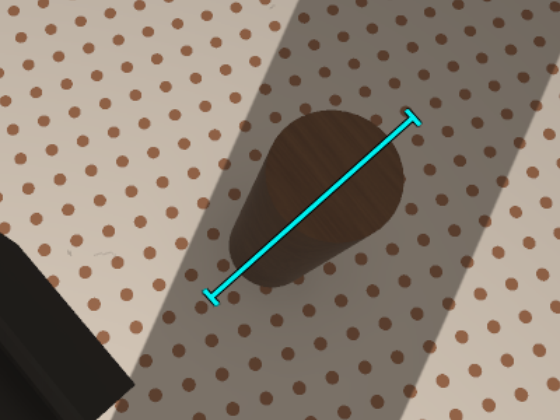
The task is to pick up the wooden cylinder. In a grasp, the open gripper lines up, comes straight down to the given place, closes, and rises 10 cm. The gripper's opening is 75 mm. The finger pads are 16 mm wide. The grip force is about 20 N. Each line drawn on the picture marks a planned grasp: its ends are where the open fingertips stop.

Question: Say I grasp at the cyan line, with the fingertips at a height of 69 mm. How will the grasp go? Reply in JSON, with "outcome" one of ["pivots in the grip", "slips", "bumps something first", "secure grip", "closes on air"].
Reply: {"outcome": "secure grip"}
